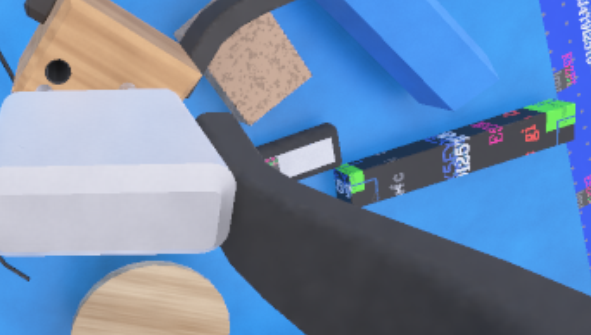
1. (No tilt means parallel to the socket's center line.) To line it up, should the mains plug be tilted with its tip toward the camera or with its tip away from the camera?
Tilt it 4° with its tip toward the camera.
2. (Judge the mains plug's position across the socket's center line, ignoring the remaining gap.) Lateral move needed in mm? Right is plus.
1.6 mm
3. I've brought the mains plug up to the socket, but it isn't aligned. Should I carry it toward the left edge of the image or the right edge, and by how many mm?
The right edge, 1.6 mm
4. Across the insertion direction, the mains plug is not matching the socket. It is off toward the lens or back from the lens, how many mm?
Toward the lens, 1.1 mm.
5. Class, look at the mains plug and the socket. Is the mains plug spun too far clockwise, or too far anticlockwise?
anticlockwise
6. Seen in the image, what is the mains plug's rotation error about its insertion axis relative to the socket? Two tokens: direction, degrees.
anticlockwise 32
